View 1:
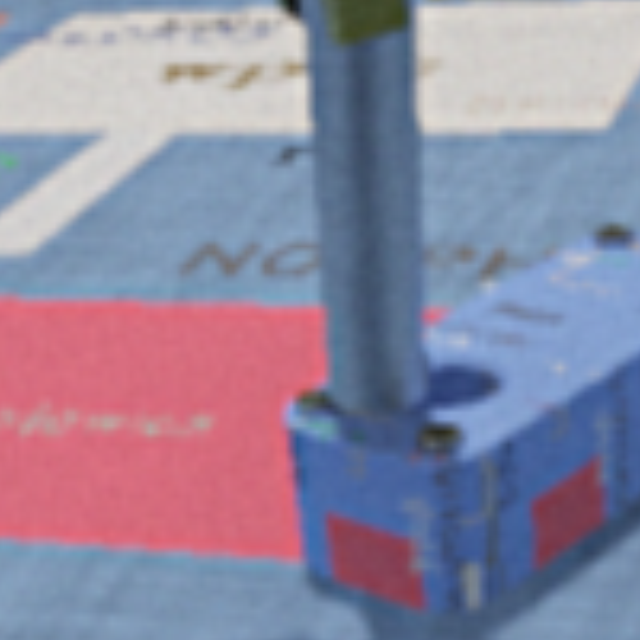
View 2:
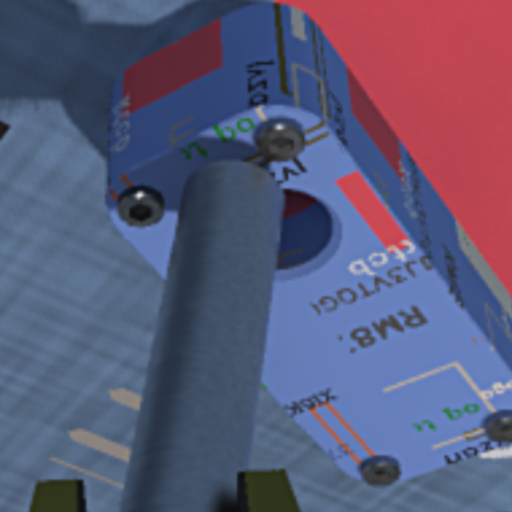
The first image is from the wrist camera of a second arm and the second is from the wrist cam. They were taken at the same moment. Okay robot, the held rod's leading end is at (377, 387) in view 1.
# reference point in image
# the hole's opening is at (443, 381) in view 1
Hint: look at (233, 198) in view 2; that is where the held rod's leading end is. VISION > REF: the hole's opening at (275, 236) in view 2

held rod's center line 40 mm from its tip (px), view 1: (362, 79)
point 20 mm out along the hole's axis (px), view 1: (432, 233)
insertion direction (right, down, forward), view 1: [0.10, 0.84, 0.53]
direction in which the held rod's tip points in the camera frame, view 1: [0.06, 0.77, 0.64]
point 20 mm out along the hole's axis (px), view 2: (284, 352)
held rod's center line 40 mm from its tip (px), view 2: (190, 455)
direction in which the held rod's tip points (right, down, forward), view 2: [0.18, -0.73, 0.66]
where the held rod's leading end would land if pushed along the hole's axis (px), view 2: (232, 177)
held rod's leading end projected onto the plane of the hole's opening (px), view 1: (380, 415)
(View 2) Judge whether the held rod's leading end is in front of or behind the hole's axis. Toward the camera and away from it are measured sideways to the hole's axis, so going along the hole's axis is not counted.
in front
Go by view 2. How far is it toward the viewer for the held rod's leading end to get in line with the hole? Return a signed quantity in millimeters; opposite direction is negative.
-10.9
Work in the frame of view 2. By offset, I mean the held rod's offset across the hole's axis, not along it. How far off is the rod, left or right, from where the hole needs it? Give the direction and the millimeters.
5.0 mm left
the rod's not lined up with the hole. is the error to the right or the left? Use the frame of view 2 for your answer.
to the left
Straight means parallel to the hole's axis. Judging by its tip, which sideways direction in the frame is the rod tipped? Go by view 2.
Right
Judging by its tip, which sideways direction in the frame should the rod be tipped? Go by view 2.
Left
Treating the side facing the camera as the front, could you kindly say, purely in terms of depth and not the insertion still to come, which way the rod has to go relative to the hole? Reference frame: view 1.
Toward the back
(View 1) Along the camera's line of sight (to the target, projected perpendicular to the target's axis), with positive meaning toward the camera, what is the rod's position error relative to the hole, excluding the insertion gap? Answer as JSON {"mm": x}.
{"mm": 8.5}
